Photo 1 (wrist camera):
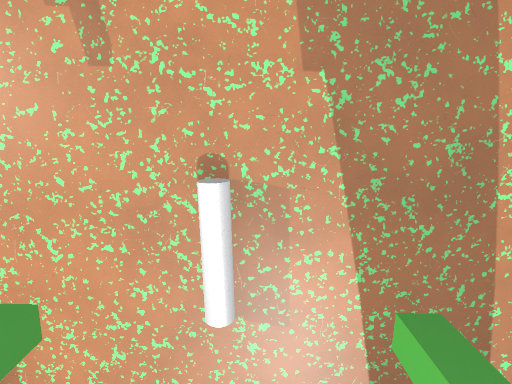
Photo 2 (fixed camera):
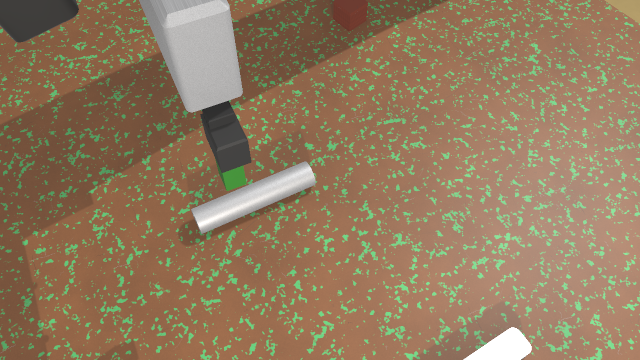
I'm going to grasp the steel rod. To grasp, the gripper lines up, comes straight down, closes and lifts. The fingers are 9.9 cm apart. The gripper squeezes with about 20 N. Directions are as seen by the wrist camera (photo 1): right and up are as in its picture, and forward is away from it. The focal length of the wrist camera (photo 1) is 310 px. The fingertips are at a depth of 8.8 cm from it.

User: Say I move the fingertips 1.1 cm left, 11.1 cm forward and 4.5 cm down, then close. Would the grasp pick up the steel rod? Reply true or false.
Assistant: true

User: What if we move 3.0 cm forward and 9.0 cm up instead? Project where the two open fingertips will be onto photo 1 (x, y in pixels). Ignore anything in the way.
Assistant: (97, 52) and (356, 58)

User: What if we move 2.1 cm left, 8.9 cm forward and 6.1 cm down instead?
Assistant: (112, 363) and (286, 367)

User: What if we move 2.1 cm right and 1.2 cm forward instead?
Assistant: (134, 304) and (442, 311)
